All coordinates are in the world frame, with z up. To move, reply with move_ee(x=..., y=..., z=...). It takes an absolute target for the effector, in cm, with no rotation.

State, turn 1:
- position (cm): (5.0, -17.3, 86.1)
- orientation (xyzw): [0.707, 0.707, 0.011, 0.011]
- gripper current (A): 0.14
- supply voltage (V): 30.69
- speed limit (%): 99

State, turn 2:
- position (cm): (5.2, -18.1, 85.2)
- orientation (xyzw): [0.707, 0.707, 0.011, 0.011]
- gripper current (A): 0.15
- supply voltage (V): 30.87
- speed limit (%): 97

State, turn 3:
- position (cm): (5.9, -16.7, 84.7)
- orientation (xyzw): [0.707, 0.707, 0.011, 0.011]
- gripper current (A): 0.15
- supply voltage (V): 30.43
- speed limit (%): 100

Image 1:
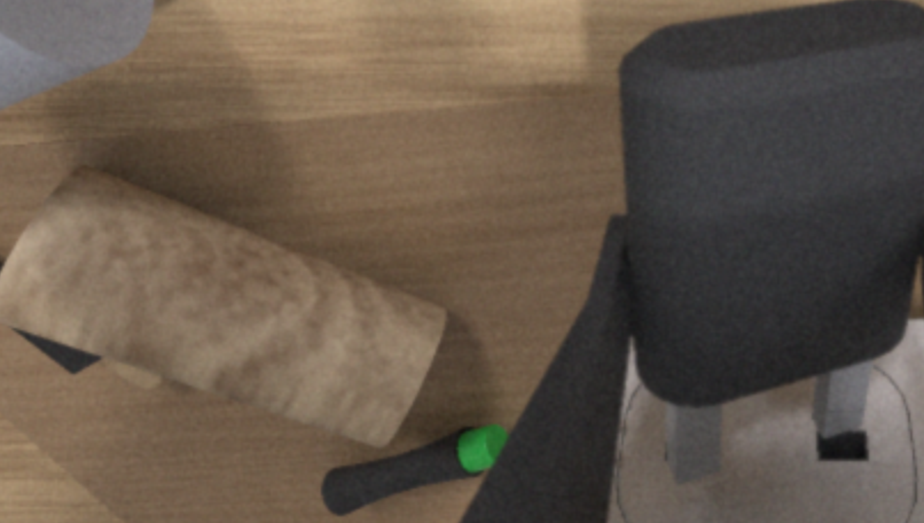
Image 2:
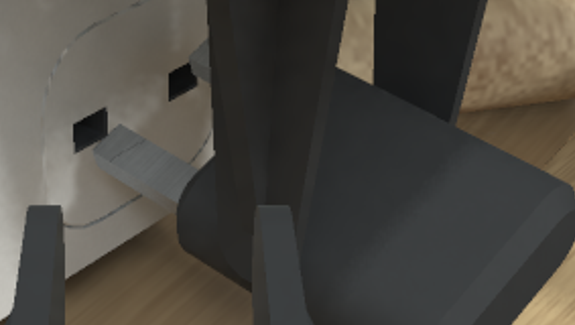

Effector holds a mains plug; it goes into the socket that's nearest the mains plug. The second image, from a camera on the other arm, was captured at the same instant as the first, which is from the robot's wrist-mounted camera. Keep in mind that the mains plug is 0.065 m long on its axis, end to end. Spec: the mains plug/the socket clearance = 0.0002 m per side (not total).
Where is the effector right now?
(5.9, -16.7, 84.7)
